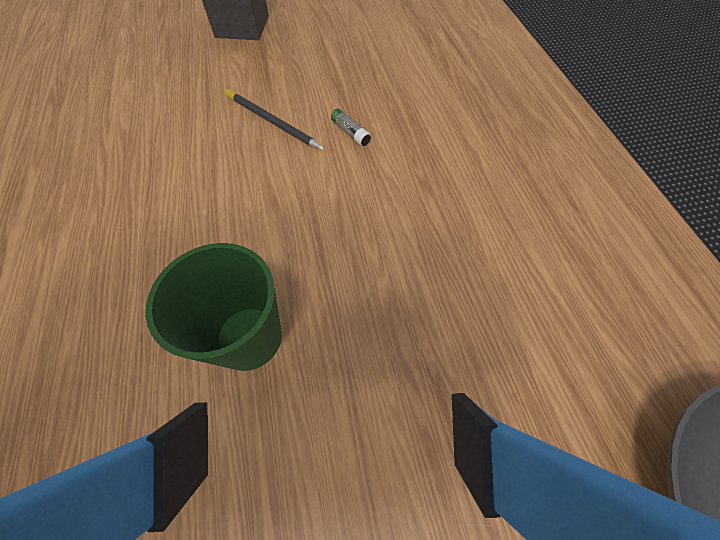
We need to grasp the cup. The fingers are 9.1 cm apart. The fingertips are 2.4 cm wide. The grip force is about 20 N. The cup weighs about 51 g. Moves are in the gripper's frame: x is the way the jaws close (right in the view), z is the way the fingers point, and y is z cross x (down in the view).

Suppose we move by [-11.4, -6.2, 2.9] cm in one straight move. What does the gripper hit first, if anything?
Nothing
